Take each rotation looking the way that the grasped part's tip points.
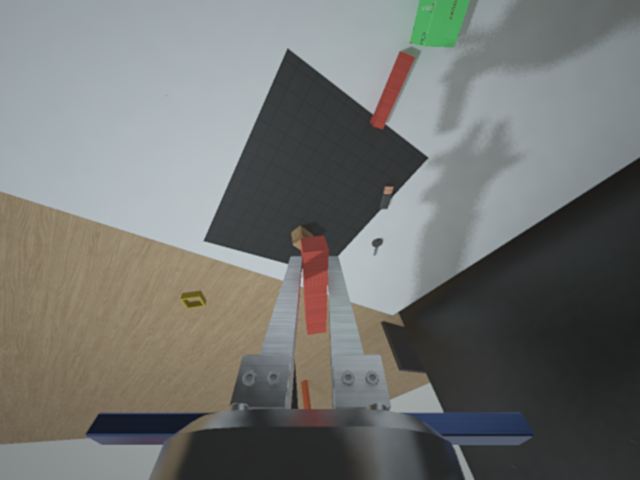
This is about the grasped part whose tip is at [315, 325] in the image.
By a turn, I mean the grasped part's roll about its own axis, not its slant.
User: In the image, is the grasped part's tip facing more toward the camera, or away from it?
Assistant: Away
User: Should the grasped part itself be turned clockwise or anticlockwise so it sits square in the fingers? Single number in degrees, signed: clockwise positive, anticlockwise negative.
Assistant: 9.9
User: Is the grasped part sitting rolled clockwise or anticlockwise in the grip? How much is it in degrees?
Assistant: 9.9 degrees anticlockwise
